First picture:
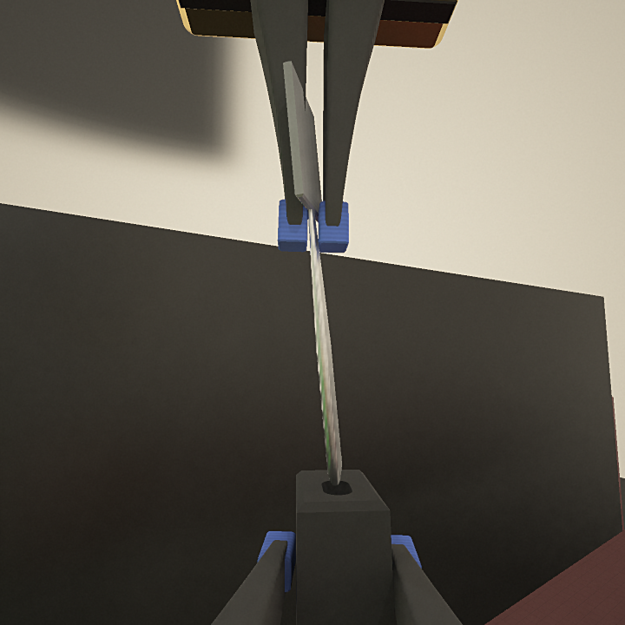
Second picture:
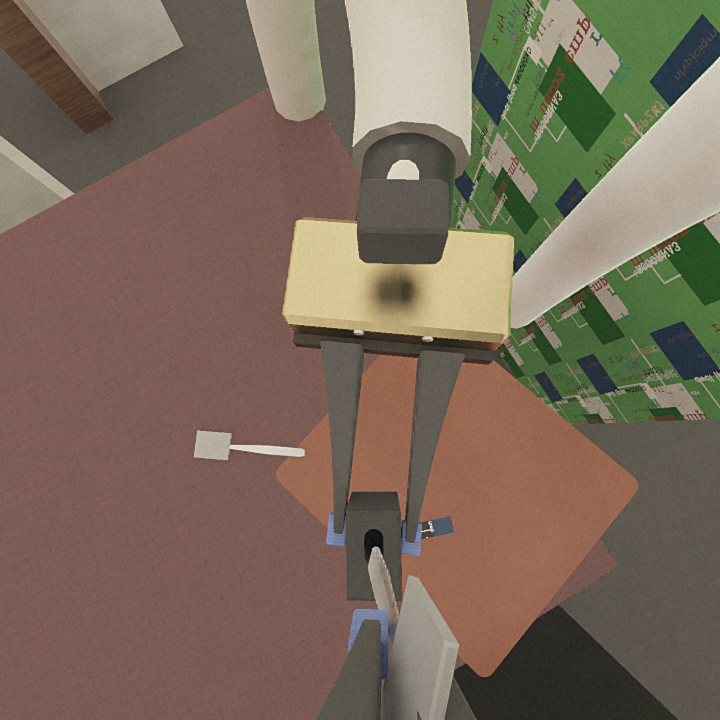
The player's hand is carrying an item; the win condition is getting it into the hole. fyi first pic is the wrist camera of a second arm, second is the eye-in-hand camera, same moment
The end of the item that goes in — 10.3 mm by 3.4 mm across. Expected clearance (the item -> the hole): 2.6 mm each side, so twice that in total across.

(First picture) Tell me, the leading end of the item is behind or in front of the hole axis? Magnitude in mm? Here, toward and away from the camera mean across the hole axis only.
4.1 mm behind
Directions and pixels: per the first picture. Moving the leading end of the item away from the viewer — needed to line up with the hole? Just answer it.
No
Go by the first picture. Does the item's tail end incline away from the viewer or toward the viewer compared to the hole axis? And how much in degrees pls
8° toward
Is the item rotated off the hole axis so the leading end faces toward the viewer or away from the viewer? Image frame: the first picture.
Away
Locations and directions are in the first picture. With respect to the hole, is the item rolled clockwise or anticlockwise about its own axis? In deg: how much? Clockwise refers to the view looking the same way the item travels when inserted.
16° clockwise
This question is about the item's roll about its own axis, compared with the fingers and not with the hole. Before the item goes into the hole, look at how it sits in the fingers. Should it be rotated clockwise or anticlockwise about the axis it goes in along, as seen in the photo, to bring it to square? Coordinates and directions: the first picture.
It should be rotated anticlockwise.
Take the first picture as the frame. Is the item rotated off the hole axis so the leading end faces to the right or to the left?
Right
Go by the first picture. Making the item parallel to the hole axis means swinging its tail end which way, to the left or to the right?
Right
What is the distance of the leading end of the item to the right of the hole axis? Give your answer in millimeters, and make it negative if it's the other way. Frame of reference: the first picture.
-0.1
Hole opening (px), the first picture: x=336, y=487
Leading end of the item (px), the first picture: x=336, y=481
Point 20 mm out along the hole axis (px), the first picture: x=335, y=418
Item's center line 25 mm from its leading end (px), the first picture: x=328, y=401
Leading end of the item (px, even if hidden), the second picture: x=373, y=557
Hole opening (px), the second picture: x=373, y=546
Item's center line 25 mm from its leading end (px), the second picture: x=377, y=572
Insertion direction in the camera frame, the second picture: [0.05, 0.08, 1.00]
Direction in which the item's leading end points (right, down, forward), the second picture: [-0.04, 0.21, 0.98]
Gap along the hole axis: 0.6 mm
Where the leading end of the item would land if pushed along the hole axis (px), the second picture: x=373, y=556
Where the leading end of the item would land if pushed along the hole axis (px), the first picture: x=336, y=483
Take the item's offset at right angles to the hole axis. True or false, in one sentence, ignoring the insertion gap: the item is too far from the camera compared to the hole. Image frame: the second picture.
True, it is too far from the camera.
